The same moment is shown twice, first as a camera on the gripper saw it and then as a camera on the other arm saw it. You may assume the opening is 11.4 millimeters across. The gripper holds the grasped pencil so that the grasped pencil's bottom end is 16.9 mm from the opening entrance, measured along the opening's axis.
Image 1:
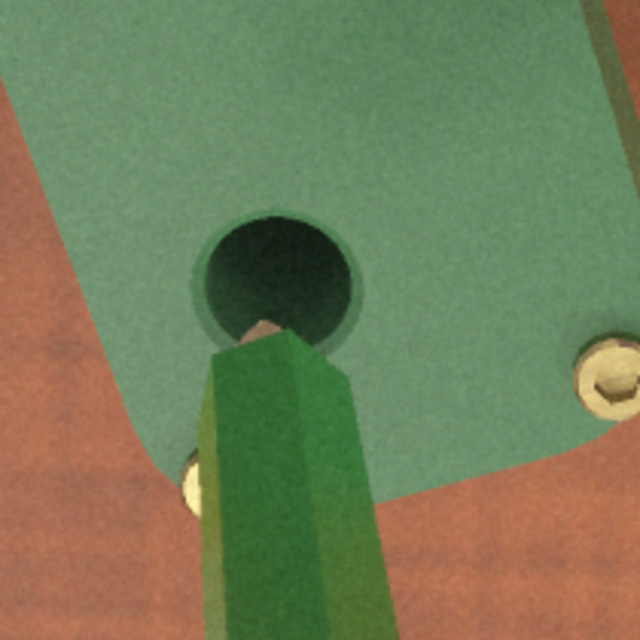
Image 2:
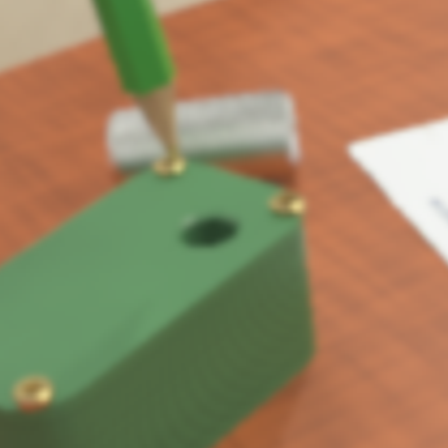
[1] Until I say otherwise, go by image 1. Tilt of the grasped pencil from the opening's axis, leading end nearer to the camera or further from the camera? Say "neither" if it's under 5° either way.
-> Further
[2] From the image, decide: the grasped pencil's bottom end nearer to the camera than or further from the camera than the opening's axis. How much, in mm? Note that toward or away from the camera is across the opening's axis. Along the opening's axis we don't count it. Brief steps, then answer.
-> Image 1: leading end at (264,327), opening at (277,290)
Image 2: leading end at (176,162), opening at (207,229)
Let g be the gap along the axis, d the offset away from image 1's camera, and s the offset to the right in image 1
s ≈ -0.5 mm
In image 1 it looks 2.7 mm out along the axis: 0.38 g + 0.92 d = 2.7
In image 2 it looks 13.5 mm out along the axis: 0.85 g + 0.14 d + 0.51 s = 13.5
Solving: g = 16.8 mm, d = -4.0 mm
Final answer: 4.0 mm nearer
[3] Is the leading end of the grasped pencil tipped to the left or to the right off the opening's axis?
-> Left
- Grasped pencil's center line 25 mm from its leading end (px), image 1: (277,444)
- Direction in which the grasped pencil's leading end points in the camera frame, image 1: [-0.08, -0.26, 0.96]
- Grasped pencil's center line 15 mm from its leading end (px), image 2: (153,92)
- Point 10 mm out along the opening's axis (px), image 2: (200,186)
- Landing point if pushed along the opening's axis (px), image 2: (189,236)
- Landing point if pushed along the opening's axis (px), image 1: (280,241)
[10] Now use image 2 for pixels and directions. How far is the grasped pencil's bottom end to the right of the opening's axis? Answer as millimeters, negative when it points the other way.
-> -3.8
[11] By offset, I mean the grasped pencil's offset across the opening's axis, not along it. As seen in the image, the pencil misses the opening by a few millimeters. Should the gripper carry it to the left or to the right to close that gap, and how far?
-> To the right, 3.8 mm
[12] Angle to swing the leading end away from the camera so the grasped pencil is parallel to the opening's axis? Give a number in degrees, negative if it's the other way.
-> 3
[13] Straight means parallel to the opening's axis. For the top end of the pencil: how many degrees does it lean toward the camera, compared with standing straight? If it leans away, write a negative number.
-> -3°
